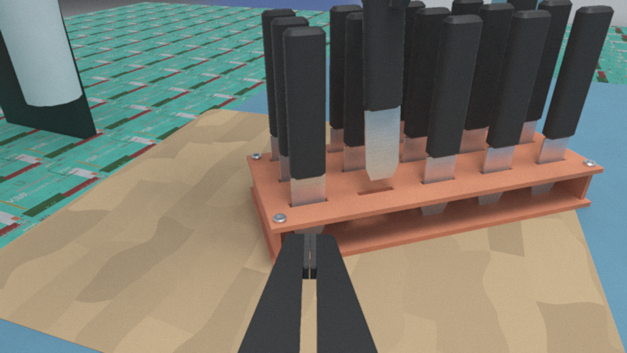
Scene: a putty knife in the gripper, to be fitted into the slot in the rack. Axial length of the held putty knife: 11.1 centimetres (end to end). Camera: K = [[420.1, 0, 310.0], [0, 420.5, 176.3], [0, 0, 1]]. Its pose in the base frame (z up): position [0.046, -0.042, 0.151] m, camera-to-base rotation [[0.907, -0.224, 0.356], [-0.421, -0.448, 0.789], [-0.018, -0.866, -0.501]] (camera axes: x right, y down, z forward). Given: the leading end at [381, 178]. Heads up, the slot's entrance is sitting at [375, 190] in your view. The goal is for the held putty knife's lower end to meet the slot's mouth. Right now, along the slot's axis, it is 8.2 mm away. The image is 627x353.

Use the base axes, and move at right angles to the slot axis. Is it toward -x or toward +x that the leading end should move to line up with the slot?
-x
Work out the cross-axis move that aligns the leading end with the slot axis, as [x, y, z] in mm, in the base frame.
[-1.7, 2.4, 0.0]
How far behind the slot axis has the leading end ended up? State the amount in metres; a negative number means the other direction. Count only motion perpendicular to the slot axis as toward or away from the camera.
-0.0010
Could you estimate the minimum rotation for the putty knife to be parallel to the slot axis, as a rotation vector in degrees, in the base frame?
[2, 3, 0]
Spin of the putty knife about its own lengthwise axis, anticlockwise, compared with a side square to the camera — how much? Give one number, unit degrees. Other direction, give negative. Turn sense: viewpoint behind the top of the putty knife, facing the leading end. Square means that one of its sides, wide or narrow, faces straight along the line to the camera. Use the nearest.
22
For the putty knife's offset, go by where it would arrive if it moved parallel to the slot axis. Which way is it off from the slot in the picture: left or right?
Right
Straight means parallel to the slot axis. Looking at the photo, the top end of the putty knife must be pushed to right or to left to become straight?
right
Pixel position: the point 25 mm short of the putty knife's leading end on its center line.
[382, 135]
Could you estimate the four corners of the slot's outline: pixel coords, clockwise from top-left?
[356, 191], [391, 185], [394, 189], [359, 195]
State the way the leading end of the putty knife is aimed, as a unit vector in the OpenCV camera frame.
[0.07, 0.87, 0.49]
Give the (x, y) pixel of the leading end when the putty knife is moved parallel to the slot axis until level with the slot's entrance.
[380, 191]
